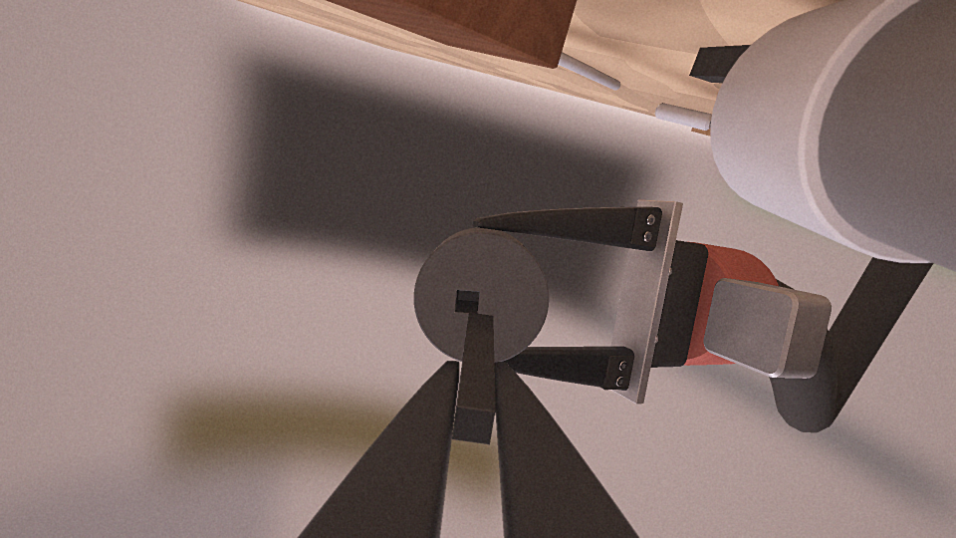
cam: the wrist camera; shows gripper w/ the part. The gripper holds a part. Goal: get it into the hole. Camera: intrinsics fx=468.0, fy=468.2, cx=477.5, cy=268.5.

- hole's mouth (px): (467, 302)
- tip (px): (479, 325)
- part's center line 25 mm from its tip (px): (477, 357)
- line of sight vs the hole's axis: 12.5°
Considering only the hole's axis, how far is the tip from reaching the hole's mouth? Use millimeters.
Can't tell exactly when looking along the axis: roughly 19 to 37 mm. A look from the side would help.
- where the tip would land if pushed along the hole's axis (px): (479, 309)
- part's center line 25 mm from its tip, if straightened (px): (479, 349)
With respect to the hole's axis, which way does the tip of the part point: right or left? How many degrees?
1.0° right
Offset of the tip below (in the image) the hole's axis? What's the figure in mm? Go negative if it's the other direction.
3.0
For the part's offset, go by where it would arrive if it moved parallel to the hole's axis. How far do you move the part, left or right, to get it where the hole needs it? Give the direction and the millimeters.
4.6 mm left
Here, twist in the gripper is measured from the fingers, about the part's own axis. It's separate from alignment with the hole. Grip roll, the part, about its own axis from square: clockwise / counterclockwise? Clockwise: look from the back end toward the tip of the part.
clockwise
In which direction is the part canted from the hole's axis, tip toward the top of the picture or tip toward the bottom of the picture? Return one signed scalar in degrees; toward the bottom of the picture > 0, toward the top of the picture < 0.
-5.5
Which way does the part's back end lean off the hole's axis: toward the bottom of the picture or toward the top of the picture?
down
